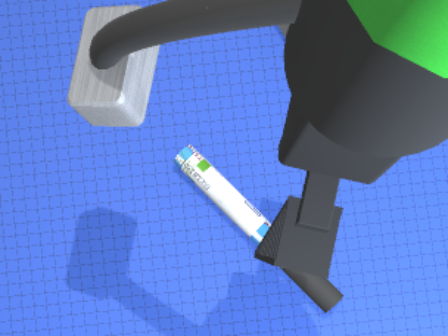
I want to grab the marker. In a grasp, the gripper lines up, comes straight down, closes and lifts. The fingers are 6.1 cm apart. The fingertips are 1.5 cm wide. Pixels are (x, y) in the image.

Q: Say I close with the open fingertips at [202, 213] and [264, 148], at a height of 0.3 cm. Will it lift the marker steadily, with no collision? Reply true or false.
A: true
